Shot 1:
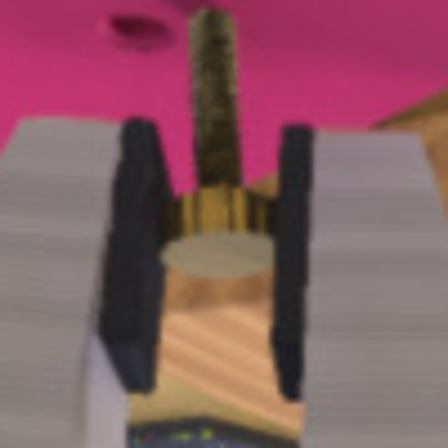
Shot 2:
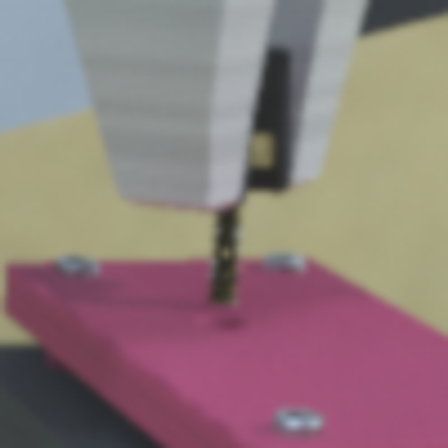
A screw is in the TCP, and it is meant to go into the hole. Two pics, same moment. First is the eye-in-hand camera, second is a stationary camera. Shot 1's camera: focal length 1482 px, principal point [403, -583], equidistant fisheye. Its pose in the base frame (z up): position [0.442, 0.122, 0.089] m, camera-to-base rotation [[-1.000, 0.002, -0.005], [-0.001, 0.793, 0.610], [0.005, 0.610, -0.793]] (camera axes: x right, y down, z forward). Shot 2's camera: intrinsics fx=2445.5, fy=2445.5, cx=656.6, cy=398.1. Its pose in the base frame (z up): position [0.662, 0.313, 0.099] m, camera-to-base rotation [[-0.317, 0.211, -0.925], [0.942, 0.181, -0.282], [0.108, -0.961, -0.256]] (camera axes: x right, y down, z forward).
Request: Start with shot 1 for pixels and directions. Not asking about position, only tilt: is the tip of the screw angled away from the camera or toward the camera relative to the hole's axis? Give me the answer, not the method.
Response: away

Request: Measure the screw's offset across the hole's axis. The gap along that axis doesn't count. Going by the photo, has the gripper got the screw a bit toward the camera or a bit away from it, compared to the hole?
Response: A bit toward the camera, 3.7 mm.
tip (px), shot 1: [211, 20]
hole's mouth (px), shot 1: [136, 34]
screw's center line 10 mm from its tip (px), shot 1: [217, 158]
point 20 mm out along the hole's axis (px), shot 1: [105, 320]
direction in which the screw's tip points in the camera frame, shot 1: [-0.12, -0.56, 0.82]
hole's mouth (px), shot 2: [222, 321]
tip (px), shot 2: [221, 303]
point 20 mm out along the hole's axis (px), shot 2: [235, 112]
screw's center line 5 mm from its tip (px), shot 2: [225, 252]
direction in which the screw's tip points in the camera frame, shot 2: [-0.09, 0.99, 0.13]
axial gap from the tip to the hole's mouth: 0.3 mm
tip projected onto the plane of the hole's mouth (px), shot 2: [221, 306]
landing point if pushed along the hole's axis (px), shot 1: [211, 16]

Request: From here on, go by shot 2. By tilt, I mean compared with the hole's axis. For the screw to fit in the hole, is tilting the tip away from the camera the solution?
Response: Yes

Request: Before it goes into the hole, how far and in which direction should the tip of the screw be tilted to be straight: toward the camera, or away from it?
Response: 7° away from the camera
